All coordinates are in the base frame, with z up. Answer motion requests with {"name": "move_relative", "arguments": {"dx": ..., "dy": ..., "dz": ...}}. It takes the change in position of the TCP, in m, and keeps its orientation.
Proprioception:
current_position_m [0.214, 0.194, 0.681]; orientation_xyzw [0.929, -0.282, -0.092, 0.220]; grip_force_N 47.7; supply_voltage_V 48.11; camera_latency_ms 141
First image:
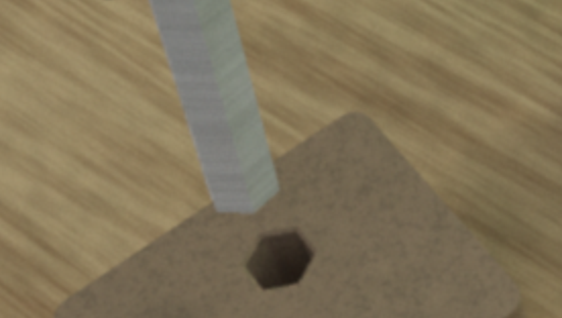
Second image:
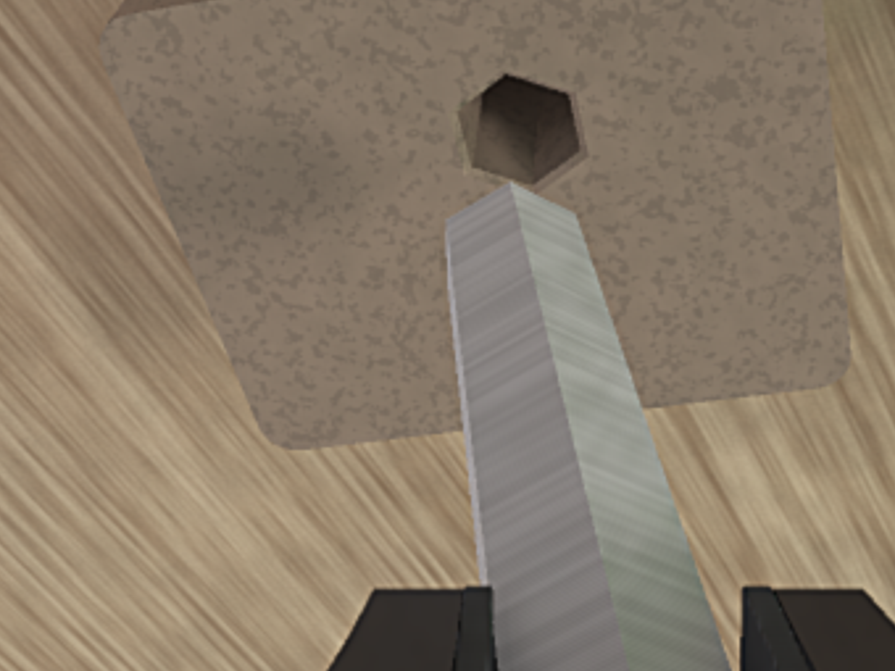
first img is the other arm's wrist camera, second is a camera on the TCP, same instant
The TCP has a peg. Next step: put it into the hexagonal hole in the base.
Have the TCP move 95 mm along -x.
{"name": "move_relative", "arguments": {"dx": -0.095, "dy": 0.000, "dz": 0.000}}
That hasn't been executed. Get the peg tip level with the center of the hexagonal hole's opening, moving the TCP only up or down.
{"name": "move_relative", "arguments": {"dx": 0.000, "dy": 0.000, "dz": -0.030}}
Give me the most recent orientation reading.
[0.929, -0.282, -0.092, 0.220]
